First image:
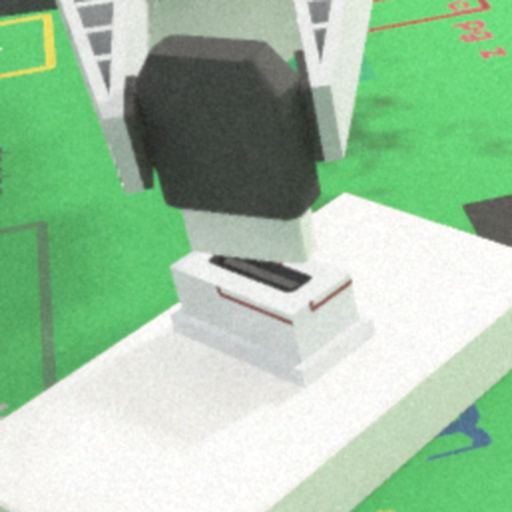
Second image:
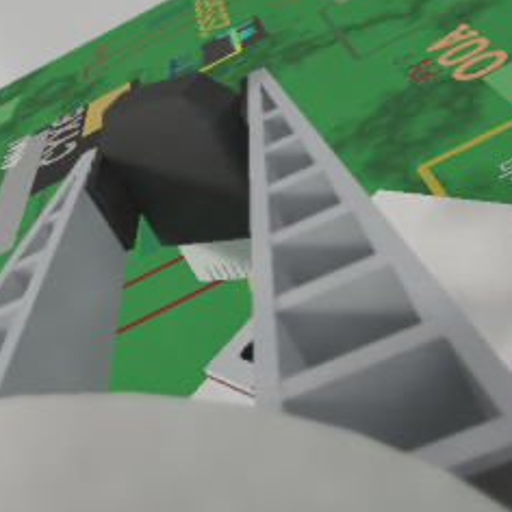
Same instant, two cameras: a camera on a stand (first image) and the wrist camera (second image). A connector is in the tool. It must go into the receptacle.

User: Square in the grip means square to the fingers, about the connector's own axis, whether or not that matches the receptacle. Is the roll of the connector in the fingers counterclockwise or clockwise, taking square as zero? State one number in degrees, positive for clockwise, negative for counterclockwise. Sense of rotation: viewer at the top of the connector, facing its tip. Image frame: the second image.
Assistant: 29
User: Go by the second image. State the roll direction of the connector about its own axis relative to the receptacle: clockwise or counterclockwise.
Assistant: Counterclockwise
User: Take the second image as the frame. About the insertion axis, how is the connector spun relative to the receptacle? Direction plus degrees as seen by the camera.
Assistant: CCW 18°
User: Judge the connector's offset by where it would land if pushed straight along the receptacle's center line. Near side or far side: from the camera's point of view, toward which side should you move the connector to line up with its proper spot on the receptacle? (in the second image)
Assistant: Near side
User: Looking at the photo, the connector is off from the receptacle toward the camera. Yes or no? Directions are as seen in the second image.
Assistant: No
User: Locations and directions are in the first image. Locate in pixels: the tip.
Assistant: [254, 248]
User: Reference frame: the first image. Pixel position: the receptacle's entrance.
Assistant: [259, 269]
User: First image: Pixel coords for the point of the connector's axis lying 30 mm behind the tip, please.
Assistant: [220, 101]
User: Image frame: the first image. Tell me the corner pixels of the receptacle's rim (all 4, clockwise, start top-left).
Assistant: [204, 261], [230, 244], [316, 277], [290, 295]
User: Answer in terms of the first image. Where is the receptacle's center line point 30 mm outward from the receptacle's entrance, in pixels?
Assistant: [227, 133]
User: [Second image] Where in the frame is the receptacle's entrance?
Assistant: [290, 358]
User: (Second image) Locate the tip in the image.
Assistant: [252, 266]
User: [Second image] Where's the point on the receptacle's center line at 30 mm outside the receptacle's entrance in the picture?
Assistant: [213, 229]
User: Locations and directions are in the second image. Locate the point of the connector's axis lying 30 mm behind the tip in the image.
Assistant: [177, 138]
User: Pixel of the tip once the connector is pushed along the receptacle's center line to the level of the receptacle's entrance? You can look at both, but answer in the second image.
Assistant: [281, 314]
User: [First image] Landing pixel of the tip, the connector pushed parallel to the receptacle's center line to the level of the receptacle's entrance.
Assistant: [267, 304]
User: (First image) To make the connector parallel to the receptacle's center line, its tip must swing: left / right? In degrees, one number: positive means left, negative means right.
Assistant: 0
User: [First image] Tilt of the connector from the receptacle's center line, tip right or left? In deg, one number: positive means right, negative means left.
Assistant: 0
